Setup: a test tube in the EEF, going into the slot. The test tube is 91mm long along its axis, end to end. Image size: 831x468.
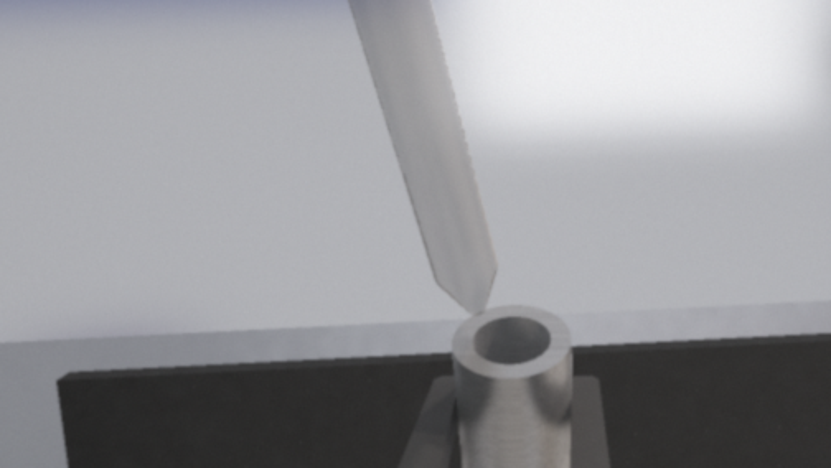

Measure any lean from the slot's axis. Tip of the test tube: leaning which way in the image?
Right

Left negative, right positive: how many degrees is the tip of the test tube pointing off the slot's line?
8°

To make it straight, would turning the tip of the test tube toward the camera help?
Yes

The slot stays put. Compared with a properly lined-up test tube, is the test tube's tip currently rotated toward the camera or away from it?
The tip is rotated 8° away from the camera.

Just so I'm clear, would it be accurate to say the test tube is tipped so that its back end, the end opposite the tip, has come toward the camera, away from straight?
Yes

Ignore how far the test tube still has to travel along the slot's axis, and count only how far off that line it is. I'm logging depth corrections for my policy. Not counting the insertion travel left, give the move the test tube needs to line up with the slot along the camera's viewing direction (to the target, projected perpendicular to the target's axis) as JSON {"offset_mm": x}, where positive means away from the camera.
{"offset_mm": -4.1}

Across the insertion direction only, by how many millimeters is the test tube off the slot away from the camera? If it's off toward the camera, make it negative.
+4.1 mm

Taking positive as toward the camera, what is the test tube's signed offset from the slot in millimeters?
-4.1 mm

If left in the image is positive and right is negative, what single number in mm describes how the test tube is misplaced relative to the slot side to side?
+5.4 mm
